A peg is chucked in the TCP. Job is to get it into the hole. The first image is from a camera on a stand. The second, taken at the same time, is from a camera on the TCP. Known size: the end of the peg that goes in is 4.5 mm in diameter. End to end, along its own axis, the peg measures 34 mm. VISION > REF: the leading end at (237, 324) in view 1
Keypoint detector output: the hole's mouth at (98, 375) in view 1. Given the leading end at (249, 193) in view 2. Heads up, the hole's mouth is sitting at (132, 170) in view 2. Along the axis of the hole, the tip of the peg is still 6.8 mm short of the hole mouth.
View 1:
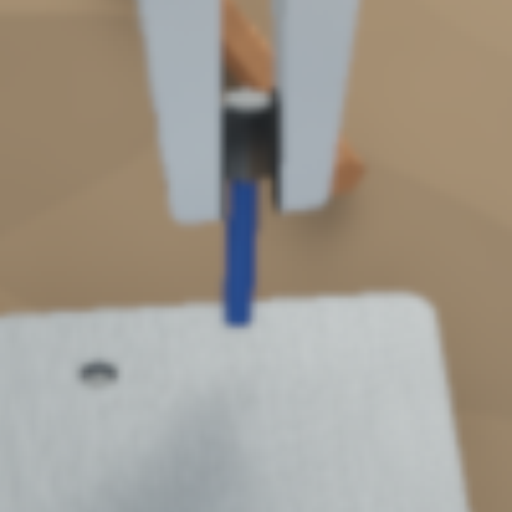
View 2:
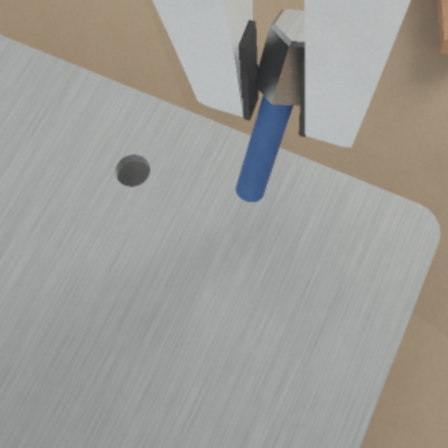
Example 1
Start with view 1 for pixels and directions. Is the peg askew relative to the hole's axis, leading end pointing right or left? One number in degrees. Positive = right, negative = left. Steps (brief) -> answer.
Leading end at (237, 324)
30 mm back along its center line: (246, 126)
If it were straight, that would be at (234, 165)
The difference has a component of 13.9 px right
At about 7.16 px/mm, that's 13.9 / 7.16 = 1.9 mm
Its upper end leans asin(1.9 / 30) = 4° that way, so its leading end points left
So: -4
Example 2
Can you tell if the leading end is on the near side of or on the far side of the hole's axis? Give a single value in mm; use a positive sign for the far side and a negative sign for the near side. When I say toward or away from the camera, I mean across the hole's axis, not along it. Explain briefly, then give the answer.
View 1: leading end at (237, 324), hole at (98, 375)
View 2: leading end at (249, 193), hole at (132, 170)
Let g be the gap along the axis, d the offset away from view 1's camera, and s the offset to the right in view 1
s ≈ 20.1 mm
In view 1 it looks 6.3 mm out along the axis: 0.72 g + 0.69 d - 0.02 s = 6.3
In view 2 it looks 15.5 mm across the axis (right is positive): 0.73 d + 0.68 s = 15.5
Solving: g = 6.9 mm, d = 2.5 mm
So: +2.5
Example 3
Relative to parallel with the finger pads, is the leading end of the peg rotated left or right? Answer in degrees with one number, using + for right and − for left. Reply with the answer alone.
-7
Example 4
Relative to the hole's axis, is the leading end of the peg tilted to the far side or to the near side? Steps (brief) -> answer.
If it were straight, the peg would be seen about 47° from end-on
It's seen about 68° from end-on
Its upper end leans 68 - 47 = 21° to the far side, so its leading end points to the near side
So: near side
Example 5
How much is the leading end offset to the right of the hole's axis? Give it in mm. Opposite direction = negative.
+20.1
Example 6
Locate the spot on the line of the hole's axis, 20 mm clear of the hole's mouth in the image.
(93, 271)
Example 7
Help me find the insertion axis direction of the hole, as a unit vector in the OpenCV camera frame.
[0.03, 0.79, 0.61]
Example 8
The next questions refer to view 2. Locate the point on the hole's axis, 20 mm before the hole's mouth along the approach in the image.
(113, 114)
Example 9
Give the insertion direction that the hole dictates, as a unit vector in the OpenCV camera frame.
[0.00, 0.46, 0.89]
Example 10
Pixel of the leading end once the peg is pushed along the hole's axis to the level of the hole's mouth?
(250, 209)
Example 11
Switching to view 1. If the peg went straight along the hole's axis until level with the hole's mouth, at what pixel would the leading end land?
(238, 359)
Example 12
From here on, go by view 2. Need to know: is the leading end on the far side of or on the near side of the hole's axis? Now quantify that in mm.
near side, 11.0 mm
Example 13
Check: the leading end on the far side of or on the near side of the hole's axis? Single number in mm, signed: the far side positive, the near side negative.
-11.0
